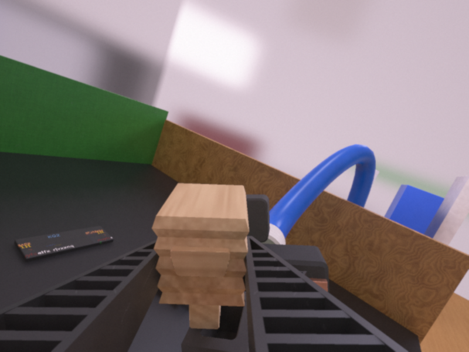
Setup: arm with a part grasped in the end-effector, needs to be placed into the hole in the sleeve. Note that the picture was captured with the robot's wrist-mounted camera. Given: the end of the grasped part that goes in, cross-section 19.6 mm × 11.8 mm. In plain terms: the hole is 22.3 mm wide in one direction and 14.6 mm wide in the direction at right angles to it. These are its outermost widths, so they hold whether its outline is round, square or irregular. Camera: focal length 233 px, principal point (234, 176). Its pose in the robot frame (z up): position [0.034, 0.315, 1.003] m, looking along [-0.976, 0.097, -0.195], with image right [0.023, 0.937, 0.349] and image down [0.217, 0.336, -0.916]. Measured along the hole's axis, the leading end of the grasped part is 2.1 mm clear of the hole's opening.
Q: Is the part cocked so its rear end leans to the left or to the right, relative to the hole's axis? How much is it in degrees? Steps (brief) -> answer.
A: Tip at (207, 308)
50 mm back along its center line: (206, 206)
If it were straight, that would be at (197, 198)
The difference has a component of 8.8 px to the right
At about 2.61 px/mm, that's 8.8 / 2.61 = 3.4 mm
Its rear end leans asin(3.4 / 50) = 4° that way, so its tip points to the left
Final answer: right, 4°
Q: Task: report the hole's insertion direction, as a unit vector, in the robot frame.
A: [0.05, 0.40, -0.92]
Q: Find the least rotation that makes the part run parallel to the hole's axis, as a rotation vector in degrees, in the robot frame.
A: [5, -8, -3]
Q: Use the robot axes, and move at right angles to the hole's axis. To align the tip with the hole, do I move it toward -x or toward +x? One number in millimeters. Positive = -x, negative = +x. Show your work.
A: Move to the right ≈ 7.2 mm, along [-0.12, 0.91, 0.39]
Move away from the viewer ≈ -2.8 mm, along [-0.99, -0.09, -0.09]
x: 7.2 × -0.12 + -2.8 × -0.99 = 1.9 mm
Final answer: -1.9
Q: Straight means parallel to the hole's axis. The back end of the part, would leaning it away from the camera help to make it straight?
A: Yes
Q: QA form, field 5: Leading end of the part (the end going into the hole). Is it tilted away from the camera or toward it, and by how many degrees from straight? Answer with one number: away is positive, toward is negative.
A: 10°
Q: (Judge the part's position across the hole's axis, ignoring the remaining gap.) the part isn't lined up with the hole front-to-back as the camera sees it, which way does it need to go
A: forward, toward the camera
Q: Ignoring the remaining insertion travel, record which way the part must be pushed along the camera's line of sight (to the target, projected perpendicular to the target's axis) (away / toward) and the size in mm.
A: Toward, 2.8 mm
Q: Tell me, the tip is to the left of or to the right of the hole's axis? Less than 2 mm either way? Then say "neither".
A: left
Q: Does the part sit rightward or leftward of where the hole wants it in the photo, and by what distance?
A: Leftward, 7.2 mm
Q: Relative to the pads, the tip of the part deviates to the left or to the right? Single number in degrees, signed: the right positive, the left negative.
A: -2
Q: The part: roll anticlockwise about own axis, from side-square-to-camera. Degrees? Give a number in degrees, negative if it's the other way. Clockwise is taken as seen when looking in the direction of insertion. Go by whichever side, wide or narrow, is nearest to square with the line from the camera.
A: -7
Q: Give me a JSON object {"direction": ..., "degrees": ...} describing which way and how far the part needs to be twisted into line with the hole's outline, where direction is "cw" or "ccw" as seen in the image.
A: {"direction": "cw", "degrees": 11}
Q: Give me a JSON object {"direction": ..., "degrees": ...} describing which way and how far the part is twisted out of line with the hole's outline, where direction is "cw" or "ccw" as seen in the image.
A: {"direction": "ccw", "degrees": 11}
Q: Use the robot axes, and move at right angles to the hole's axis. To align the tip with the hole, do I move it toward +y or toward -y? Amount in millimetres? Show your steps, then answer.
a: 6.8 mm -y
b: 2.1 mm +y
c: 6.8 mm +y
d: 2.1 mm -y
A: Move to the right ≈ 7.2 mm, along [-0.12, 0.91, 0.39]
Move away from the viewer ≈ -2.8 mm, along [-0.99, -0.09, -0.09]
y: 7.2 × 0.91 + -2.8 × -0.09 = 6.8 mm
Final answer: c
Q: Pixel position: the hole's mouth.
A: (224, 315)
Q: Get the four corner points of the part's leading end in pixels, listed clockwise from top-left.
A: (197, 291), (221, 292), (218, 329), (190, 328)
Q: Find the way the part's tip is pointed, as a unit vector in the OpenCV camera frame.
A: [-0.03, 0.95, 0.32]
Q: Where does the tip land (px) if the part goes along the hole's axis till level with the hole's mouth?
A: (207, 312)
